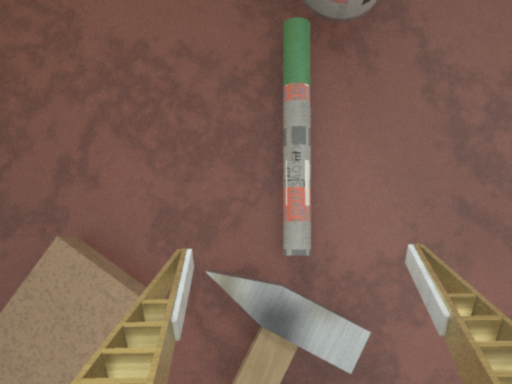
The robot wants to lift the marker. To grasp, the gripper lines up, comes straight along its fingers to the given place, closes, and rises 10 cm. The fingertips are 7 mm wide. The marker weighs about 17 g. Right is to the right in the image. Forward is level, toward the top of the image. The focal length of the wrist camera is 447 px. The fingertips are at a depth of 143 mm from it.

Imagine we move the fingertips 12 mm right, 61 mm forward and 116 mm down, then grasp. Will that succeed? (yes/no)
yes

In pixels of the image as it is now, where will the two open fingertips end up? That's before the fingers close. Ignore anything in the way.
(244, 146) and (359, 143)

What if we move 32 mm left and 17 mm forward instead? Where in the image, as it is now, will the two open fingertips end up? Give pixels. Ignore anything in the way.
(94, 205) and (304, 200)

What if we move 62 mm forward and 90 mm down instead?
(220, 135) and (348, 132)

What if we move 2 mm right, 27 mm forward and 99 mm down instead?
(226, 201) and (350, 198)

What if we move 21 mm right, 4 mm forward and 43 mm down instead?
(259, 242) and (423, 239)

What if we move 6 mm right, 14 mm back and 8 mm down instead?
(214, 300) and (419, 296)

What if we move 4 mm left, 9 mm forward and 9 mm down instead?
(186, 230) and (386, 225)

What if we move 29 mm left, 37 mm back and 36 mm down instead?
(131, 348) and (304, 345)
